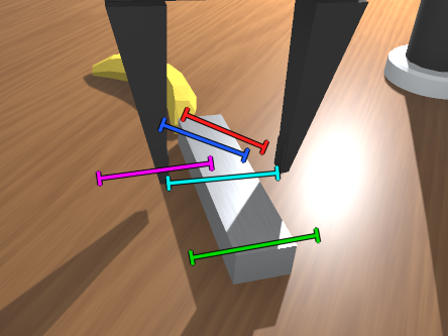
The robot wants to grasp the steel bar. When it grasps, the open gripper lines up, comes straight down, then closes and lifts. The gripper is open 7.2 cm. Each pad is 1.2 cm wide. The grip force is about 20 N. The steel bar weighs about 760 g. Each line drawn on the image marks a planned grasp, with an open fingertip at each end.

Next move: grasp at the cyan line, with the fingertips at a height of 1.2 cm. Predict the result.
It's held firmly, and lifts cleanly.
